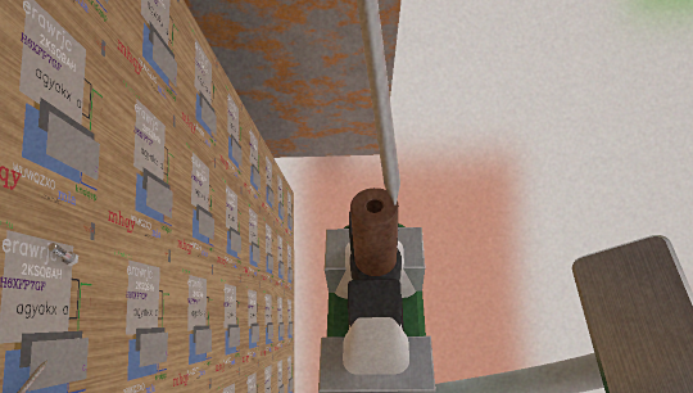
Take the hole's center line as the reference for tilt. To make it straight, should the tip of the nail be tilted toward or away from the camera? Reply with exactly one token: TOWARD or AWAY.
AWAY

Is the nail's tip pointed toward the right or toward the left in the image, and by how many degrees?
Toward the right, 7.3°

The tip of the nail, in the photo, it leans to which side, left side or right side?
right

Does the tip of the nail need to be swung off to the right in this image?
No.

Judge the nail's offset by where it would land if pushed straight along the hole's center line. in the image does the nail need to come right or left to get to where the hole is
left

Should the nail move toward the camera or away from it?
away

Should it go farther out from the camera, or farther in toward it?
Farther out from the camera, 2 mm.

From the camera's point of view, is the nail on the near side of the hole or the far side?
The near side.
